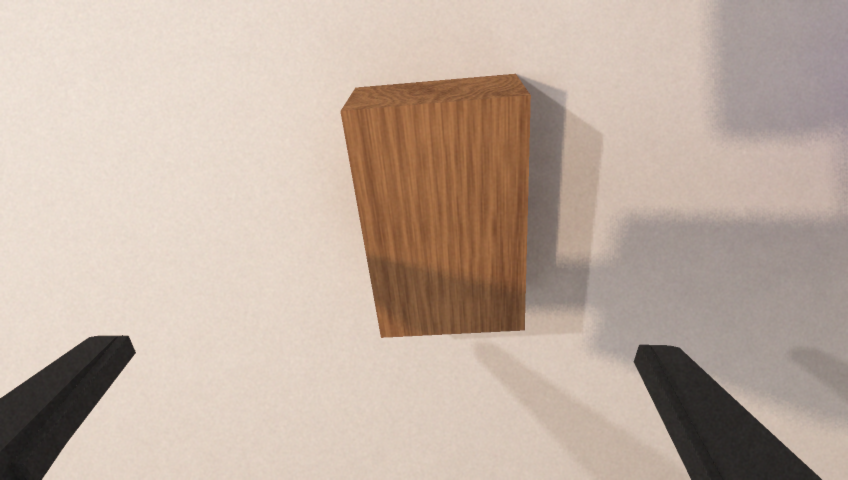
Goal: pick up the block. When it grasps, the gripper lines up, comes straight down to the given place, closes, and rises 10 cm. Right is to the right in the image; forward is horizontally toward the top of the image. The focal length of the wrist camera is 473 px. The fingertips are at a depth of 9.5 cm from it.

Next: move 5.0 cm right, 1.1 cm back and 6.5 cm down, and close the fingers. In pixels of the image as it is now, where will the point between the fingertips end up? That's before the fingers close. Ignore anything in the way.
[554, 236]

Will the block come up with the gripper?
No

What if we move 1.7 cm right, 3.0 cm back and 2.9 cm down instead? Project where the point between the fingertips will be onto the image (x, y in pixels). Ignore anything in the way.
[456, 356]

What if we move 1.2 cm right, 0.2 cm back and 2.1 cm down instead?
[442, 291]
